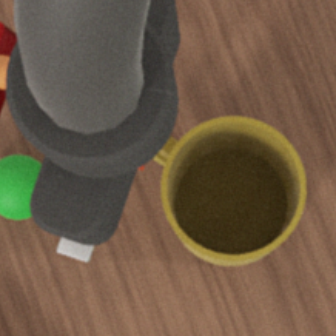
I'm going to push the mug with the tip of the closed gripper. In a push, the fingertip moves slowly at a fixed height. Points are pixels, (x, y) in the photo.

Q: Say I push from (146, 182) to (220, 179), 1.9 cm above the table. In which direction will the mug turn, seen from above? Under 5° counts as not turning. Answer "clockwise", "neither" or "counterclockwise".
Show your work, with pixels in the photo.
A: In the photo, it goes mostly right.
The center of mass is at (224, 193).
The push's line passes above the center of mass.
Pushing right, above the center of mass, turns it clockwise.
Answer: clockwise
